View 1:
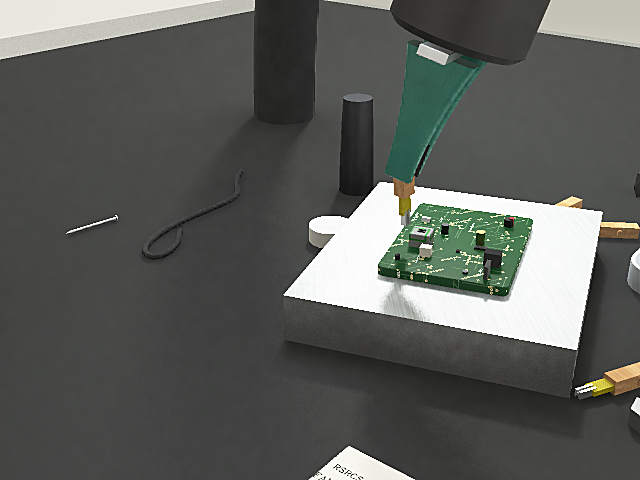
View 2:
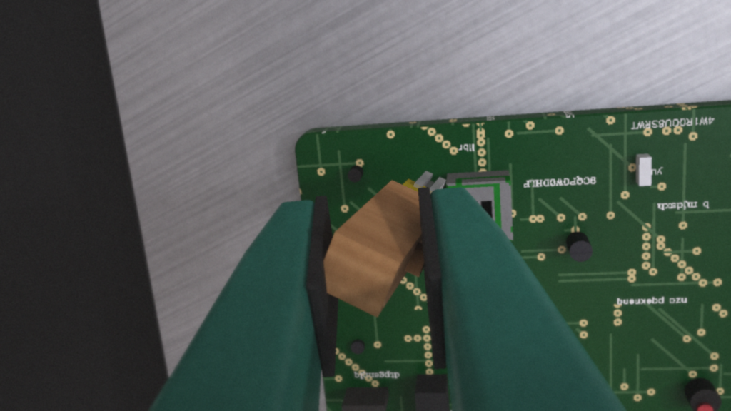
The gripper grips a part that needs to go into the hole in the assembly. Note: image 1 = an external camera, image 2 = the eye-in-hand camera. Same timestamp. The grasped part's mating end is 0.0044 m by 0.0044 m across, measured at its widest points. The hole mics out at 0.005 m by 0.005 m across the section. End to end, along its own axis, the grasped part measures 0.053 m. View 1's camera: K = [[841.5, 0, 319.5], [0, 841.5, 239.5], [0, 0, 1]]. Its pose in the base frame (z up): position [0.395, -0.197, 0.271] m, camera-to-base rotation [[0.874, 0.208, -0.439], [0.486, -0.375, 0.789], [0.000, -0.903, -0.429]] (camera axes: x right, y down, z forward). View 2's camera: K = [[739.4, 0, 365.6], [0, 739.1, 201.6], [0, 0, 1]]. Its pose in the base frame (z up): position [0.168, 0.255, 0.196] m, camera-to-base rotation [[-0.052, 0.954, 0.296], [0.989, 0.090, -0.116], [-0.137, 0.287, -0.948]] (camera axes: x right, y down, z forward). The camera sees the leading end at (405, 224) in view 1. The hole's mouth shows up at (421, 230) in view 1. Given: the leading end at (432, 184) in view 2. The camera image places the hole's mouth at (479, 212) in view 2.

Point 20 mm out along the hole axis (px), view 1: (423, 201)
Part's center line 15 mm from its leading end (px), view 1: (404, 203)
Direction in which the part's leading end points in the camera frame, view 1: [0.09, 0.85, 0.53]
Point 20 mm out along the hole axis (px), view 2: (480, 245)
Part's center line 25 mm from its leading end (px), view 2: (403, 218)
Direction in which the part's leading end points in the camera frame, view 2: [0.28, -0.25, 0.93]
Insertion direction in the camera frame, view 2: [0.14, -0.29, 0.95]
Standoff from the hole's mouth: 7.1 mm
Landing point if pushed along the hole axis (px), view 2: (433, 175)
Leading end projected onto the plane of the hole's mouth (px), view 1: (405, 234)

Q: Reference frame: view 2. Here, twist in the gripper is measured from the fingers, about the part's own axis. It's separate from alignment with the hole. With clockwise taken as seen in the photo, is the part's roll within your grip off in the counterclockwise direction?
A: No

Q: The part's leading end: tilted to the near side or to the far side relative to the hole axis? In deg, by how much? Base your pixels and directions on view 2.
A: 1.5° to the far side

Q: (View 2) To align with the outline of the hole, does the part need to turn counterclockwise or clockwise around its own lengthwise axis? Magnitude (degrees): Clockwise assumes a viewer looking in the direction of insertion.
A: 26.3° counterclockwise

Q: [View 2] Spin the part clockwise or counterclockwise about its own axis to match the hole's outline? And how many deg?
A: 26.3° counterclockwise

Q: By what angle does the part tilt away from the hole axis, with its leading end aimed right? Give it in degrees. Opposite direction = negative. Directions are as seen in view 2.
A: 8.2

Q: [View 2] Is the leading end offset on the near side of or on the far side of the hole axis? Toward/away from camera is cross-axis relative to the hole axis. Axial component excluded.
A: Near side

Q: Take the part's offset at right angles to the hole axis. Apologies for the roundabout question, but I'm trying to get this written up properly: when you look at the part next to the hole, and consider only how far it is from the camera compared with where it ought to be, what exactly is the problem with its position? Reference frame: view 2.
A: It's too close to the camera

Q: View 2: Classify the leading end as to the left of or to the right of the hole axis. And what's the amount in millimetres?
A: 10.1 mm left

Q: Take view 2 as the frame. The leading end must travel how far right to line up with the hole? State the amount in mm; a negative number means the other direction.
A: 10.1
